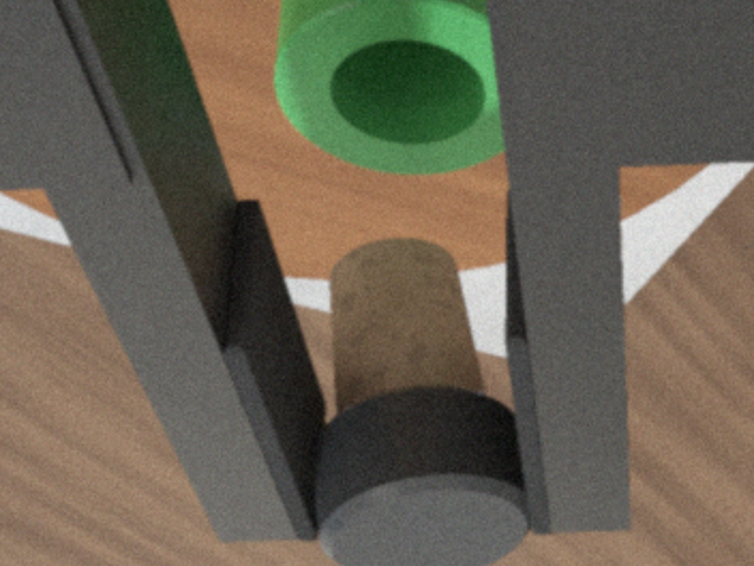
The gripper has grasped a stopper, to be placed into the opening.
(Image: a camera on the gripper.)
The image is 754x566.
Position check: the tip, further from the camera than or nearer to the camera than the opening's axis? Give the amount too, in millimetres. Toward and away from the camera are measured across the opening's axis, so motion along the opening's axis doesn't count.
14.0 mm further

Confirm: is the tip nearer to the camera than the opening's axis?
No

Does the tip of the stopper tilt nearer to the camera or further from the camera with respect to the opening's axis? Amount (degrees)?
1.2 degrees further

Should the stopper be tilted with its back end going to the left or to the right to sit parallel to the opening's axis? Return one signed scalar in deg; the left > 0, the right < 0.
8.6

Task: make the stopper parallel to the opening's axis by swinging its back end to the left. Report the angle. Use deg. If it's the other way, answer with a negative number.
8.6

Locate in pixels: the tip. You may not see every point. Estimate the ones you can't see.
(393, 277)

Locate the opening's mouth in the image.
(408, 94)

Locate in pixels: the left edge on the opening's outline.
(329, 88)

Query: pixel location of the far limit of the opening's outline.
(405, 144)

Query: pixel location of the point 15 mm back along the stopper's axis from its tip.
(411, 405)

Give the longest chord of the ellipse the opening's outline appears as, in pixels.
156

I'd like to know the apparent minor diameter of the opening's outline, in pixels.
103

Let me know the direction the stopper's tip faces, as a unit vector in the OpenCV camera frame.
[-0.15, -0.87, 0.46]

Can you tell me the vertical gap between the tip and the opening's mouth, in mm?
11.4

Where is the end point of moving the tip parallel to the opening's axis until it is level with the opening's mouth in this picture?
(397, 184)

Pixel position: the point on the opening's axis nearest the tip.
(403, 190)

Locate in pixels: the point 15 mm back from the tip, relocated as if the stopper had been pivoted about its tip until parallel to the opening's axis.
(387, 407)
